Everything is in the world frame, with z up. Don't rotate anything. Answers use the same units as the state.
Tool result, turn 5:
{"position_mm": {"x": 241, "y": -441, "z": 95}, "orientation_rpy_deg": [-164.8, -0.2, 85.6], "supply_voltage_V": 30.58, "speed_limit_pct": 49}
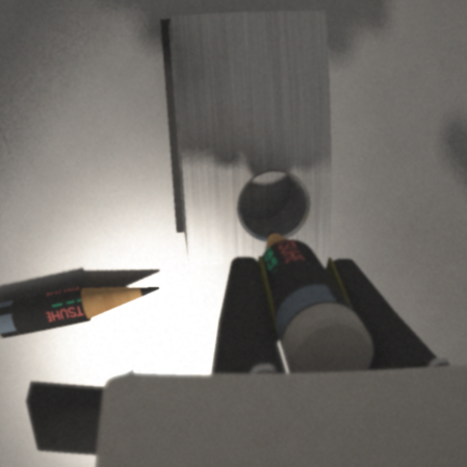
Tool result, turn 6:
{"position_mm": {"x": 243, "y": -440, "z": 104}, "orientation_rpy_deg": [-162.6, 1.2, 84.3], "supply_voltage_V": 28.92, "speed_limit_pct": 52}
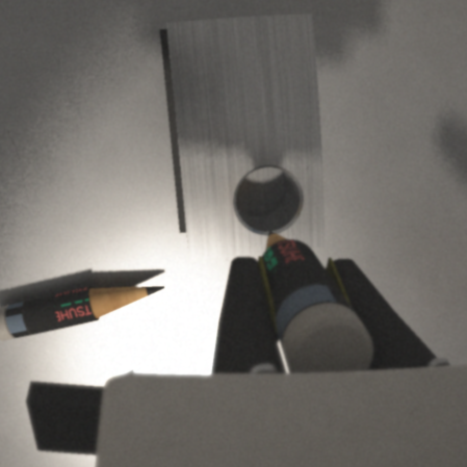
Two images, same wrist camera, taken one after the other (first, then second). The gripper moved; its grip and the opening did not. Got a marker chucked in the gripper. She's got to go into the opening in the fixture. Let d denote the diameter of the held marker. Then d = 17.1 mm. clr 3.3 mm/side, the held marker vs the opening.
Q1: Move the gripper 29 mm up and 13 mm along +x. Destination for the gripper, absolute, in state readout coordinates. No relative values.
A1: {"x": 256, "y": -440, "z": 133}
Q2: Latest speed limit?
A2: 52%
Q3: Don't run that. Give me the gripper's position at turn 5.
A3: {"x": 241, "y": -441, "z": 95}
